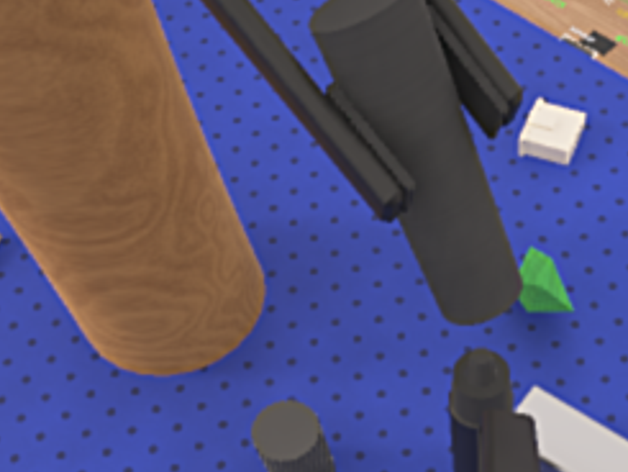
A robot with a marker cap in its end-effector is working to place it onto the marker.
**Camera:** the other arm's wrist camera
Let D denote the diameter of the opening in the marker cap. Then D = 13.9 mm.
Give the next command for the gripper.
Tilt the marker cap's top 19° right and 16° to the near side, pivoting on its bottom. Shift the marker cap 5 mm to the near side. Then guide it straight on.
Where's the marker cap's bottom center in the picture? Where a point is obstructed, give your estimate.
(481, 296)
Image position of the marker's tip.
(481, 355)
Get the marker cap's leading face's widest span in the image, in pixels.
88
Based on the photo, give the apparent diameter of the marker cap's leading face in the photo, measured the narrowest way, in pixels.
50
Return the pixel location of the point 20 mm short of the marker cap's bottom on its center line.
(443, 202)
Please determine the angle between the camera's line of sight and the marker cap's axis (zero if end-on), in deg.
56
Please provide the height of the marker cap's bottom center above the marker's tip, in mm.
12
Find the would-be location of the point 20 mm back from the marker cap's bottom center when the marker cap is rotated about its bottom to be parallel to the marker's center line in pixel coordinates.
(481, 218)
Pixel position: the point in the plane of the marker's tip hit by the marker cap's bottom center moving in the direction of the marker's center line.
(481, 336)
